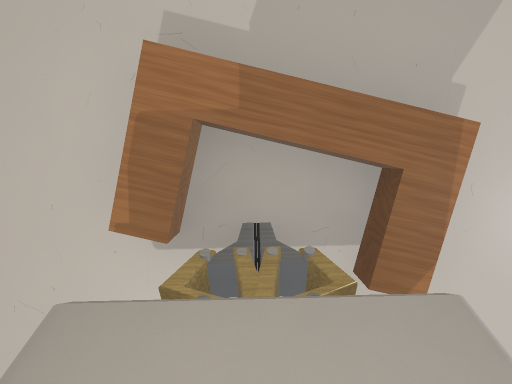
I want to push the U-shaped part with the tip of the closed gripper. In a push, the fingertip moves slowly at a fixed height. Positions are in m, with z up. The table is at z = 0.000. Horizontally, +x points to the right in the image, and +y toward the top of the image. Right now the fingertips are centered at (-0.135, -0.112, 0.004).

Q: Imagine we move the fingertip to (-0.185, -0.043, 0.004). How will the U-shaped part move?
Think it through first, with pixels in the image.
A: The push goes from (257, 238) to (153, 97).
In the image, it goes mostly up.
The center of mass is at (293, 155).
The push's line passes left of the center of mass.
Pushing up, left of the center of mass, turns it clockwise.
Answer: It slides, and turns clockwise by about 30° (seen from above).

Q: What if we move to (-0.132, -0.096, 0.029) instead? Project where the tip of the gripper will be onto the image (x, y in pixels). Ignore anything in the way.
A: (265, 218)
